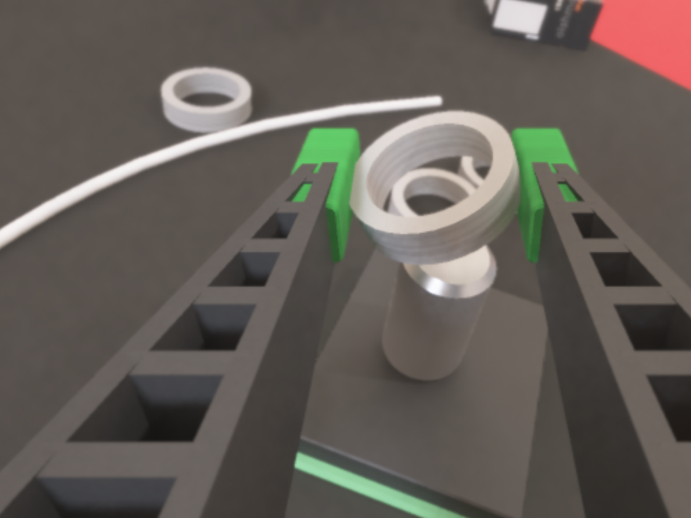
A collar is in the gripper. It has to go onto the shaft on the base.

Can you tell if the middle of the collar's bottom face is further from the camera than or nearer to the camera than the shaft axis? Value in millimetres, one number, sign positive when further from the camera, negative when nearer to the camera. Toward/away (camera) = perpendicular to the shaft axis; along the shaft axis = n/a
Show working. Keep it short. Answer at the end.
Leading end at (441, 199), shaft at (451, 253)
Gap along the axis ≈ 17.1 mm
Pushed straight on, it lands at (425, 257)
Its miss has a component of 11.7 px nearer to the camera
Scale that way ≈ 3.35 px/mm
Offset = 11.7 / 3.35 = 3.5 mm
=> -3.5
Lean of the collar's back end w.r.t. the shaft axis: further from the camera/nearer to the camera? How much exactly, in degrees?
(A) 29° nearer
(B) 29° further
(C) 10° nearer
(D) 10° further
C
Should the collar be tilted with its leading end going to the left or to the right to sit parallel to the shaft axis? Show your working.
Leading end at (441, 199)
10 mm back along its center line: (426, 162)
If it were straight, that would be at (452, 159)
The difference has a component of 23.8 px to the left
At about 5.41 px/mm, that's 23.8 / 5.41 = 4.4 mm
Its back end leans asin(4.4 / 10) = 26° that way, so its leading end points to the right
=> Left
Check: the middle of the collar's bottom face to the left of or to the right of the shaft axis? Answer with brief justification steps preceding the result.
Leading end at (441, 199), shaft at (451, 253)
Gap along the axis ≈ 17.1 mm
Pushed straight on, it lands at (425, 257)
Its miss has a component of 23.7 px to the left
Scale that way ≈ 4.62 px/mm
Offset = 23.7 / 4.62 = 5.1 mm
=> Left
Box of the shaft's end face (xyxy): [412, 225, 489, 284]
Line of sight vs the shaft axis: 45°
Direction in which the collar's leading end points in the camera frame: [0.28, 0.70, 0.65]
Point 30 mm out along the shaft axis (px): (485, 144)
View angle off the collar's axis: 47°
